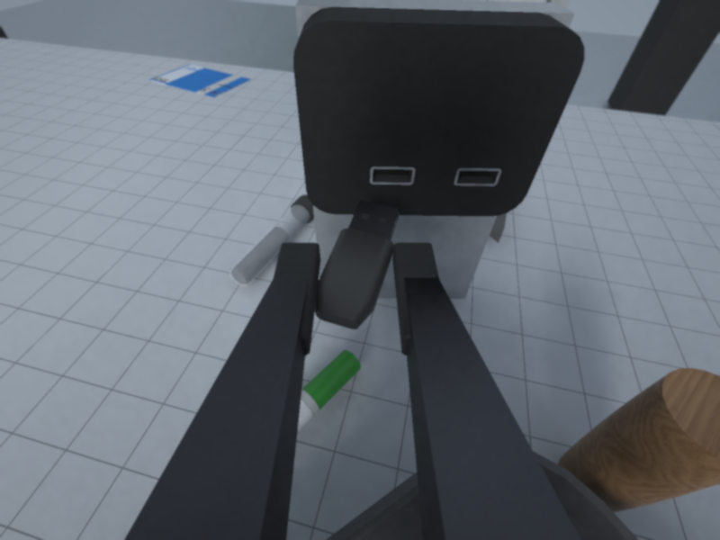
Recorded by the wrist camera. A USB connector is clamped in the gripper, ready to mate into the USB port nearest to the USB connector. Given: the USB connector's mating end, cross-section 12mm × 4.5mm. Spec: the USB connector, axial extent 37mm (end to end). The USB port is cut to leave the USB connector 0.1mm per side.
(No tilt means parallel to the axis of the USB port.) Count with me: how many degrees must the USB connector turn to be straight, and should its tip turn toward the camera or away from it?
9.0 degrees, away from the camera.
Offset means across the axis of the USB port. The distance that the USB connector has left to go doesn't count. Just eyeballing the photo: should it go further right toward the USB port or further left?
It should go further right.
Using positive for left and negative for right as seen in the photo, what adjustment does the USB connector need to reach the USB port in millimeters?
-4.8 mm
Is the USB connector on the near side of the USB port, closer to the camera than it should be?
No
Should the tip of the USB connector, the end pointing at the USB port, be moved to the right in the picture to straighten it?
No
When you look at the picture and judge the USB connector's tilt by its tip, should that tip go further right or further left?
The tip should go further left.
